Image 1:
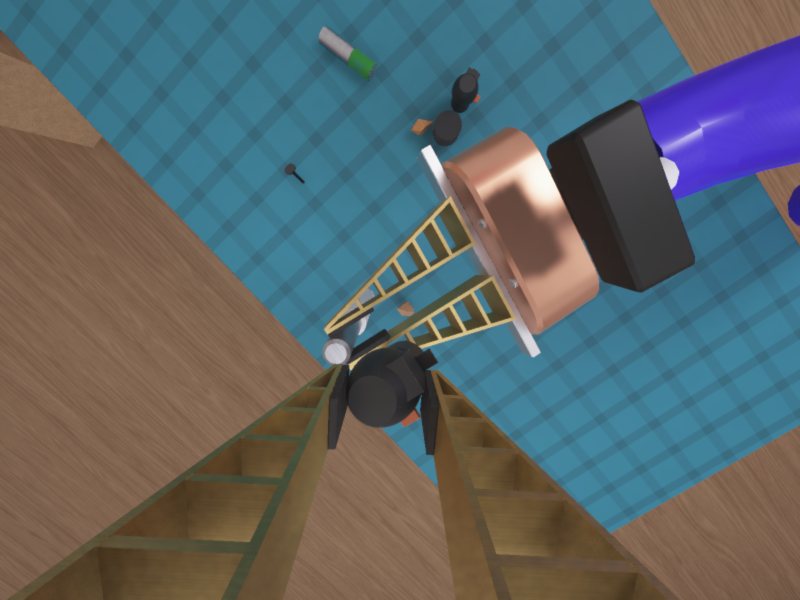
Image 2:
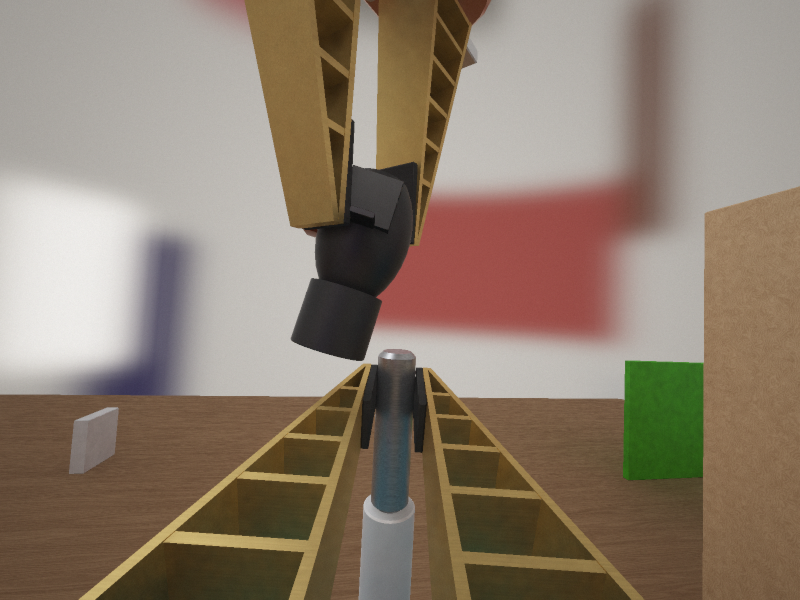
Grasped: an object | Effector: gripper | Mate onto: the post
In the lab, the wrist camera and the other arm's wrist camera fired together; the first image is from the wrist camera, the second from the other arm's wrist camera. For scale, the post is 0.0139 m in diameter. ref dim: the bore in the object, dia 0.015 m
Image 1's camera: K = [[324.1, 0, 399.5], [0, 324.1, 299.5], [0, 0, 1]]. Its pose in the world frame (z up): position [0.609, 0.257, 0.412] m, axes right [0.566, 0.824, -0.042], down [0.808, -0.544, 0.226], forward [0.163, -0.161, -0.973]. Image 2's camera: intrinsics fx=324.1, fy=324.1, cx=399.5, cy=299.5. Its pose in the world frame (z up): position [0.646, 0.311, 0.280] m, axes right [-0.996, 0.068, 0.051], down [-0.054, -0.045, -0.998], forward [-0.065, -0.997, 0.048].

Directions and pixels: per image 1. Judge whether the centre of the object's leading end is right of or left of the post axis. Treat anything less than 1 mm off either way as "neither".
right

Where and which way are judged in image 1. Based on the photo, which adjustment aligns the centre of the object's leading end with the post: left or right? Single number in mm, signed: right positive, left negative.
-33.2

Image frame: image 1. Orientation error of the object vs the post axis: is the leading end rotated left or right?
right

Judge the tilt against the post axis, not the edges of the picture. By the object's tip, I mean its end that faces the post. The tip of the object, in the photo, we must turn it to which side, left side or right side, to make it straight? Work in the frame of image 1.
left

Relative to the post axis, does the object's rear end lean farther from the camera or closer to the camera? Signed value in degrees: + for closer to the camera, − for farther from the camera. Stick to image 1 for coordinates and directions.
5

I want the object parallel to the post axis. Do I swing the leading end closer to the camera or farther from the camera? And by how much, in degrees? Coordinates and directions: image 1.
5 degrees closer
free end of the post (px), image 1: (335, 353)
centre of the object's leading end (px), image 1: (404, 362)
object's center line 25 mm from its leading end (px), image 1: (392, 377)
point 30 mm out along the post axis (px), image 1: (321, 380)
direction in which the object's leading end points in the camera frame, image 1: [0.22, -0.04, 0.97]
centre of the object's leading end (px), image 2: (327, 350)
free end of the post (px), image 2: (397, 351)
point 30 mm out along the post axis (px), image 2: (401, 269)
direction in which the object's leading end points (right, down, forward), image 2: [-0.29, 0.95, -0.11]
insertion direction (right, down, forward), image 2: [-0.05, 1.00, 0.02]
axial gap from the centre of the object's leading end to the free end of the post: 4.0 mm
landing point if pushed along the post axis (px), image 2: (327, 364)
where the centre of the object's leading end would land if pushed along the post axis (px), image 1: (404, 359)

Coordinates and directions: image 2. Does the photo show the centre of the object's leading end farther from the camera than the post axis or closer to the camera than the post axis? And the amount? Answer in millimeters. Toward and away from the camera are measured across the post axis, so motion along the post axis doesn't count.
25.0 mm closer

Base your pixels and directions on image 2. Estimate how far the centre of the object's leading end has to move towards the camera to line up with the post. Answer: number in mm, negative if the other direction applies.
-25.0
